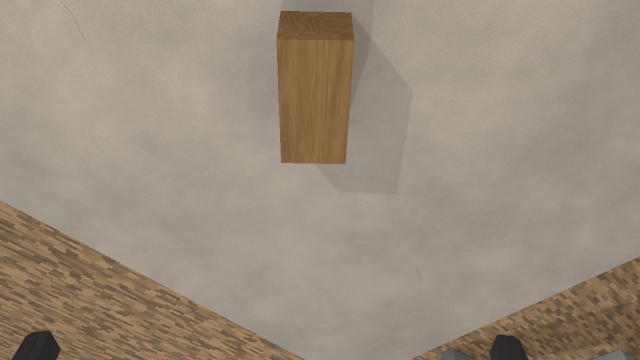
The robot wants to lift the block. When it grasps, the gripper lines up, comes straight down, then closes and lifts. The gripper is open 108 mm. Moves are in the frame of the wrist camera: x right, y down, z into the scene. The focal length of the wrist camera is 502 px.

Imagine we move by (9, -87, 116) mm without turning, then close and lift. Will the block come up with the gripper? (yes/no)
yes

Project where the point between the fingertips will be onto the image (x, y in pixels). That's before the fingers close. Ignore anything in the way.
(314, 80)

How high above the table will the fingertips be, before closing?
8 mm
